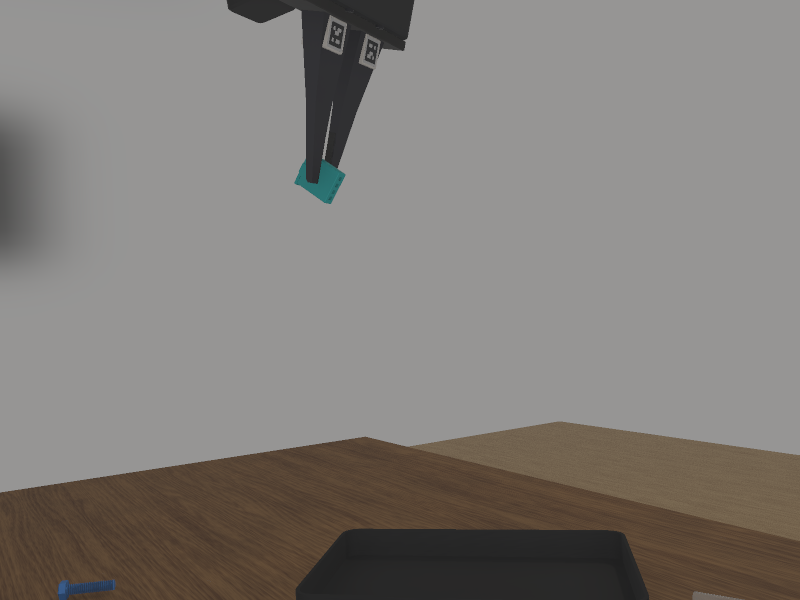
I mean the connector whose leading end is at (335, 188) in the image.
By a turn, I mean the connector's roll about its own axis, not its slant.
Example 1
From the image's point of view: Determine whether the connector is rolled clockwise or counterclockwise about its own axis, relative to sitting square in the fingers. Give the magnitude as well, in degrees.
Clockwise, 2 deg
